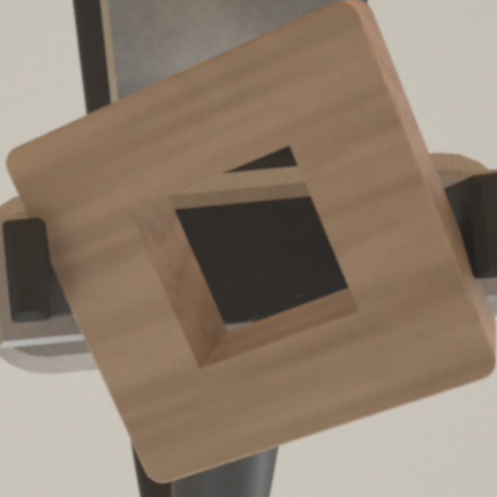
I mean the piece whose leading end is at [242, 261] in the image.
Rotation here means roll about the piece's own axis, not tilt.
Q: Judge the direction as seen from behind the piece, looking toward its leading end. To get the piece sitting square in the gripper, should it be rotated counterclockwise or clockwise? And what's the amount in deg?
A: Counterclockwise, 19 degrees
